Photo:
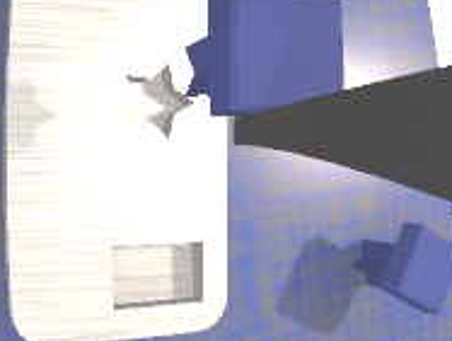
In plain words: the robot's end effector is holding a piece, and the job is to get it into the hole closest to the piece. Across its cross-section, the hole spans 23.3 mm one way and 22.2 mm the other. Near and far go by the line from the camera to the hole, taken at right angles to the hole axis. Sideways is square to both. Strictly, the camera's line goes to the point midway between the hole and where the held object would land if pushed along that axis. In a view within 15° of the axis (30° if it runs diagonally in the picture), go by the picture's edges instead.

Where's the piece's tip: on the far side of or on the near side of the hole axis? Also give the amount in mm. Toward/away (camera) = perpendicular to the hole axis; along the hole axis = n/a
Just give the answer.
far side, 0.6 mm
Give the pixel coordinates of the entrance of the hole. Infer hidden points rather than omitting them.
(157, 100)
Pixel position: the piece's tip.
(214, 74)
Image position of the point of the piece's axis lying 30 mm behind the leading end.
(280, 50)
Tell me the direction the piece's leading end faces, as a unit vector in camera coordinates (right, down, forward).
[-0.42, -0.01, 0.91]
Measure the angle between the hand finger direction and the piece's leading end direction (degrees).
1°
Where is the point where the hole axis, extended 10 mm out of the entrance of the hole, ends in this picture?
(169, 96)
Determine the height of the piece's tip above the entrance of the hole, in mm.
38.9 mm
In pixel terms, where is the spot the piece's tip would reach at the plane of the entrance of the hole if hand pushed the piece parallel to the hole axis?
(157, 96)
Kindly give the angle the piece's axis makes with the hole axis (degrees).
1°
